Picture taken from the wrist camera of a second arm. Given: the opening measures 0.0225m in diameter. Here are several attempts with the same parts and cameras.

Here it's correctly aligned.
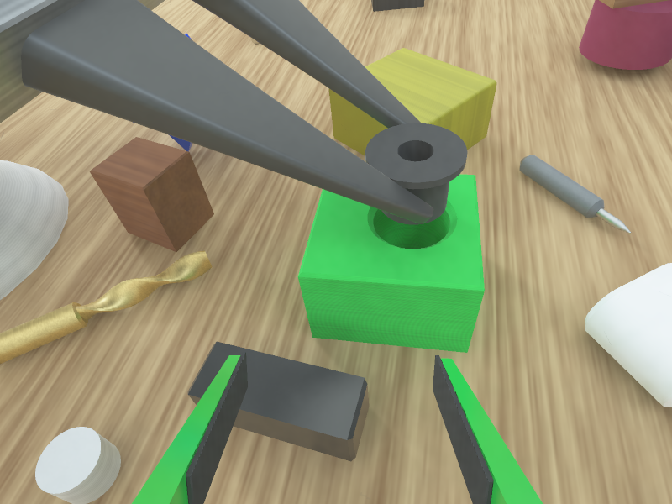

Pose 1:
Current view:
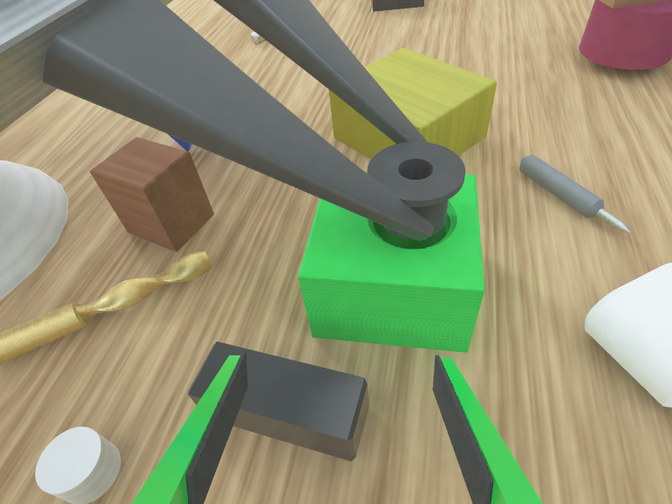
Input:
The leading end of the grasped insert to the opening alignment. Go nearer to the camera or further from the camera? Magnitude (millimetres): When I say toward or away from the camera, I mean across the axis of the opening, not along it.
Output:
0 mm
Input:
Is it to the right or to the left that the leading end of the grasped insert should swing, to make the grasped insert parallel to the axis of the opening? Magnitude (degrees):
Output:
0°
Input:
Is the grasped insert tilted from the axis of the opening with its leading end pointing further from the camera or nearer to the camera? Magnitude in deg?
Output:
0°
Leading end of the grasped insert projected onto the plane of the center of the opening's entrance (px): (412, 217)
